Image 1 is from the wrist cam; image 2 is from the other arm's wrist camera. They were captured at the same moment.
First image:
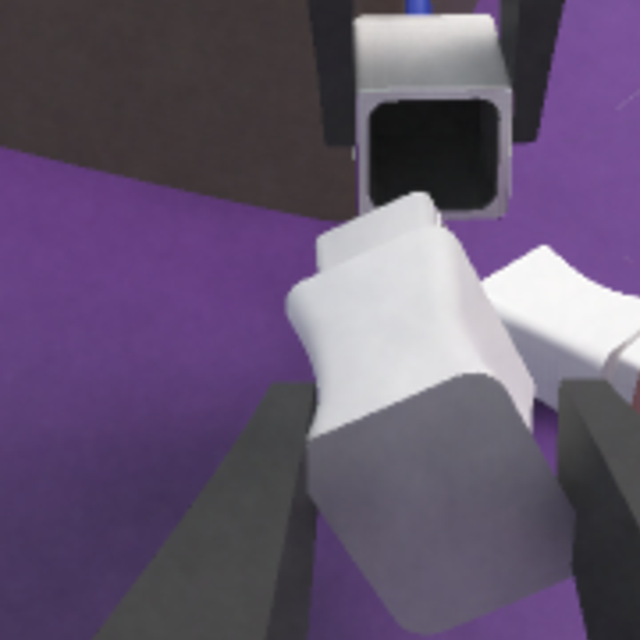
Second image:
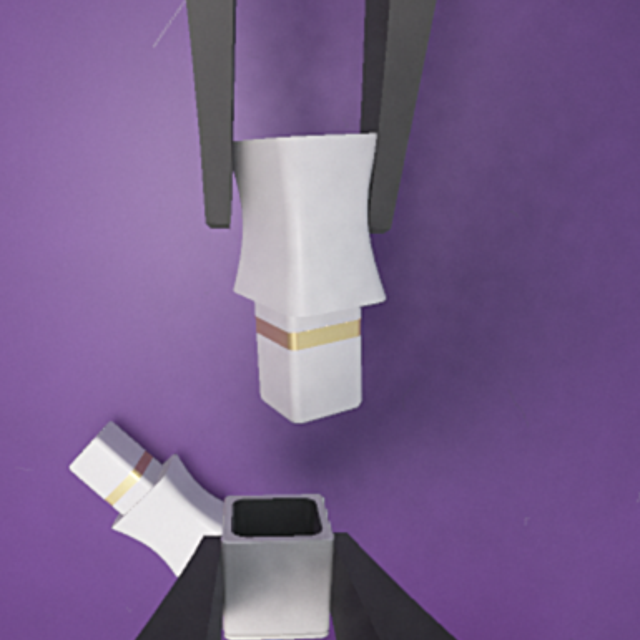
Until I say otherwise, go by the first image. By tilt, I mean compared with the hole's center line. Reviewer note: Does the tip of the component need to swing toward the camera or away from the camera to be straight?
The tip needs to swing 7° toward the camera.
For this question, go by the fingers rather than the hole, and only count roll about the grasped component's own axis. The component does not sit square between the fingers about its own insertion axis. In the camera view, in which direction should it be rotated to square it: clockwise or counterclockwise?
Clockwise
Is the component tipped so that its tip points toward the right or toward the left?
Its tip points toward the left.
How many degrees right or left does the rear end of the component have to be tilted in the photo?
4° left.
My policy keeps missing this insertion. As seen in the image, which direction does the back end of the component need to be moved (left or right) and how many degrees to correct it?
Left, 4 degrees
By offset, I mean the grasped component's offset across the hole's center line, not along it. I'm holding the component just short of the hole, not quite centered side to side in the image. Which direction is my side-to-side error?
Leftward.
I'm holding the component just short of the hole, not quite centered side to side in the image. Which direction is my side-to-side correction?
Rightward.
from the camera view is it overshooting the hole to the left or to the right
to the left
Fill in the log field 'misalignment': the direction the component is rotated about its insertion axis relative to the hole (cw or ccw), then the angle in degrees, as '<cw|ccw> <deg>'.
ccw 25
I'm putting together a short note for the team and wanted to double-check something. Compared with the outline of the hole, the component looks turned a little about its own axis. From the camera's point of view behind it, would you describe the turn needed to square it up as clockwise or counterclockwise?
Clockwise
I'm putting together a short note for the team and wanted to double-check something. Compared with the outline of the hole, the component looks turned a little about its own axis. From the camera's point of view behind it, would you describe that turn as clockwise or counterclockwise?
Counterclockwise
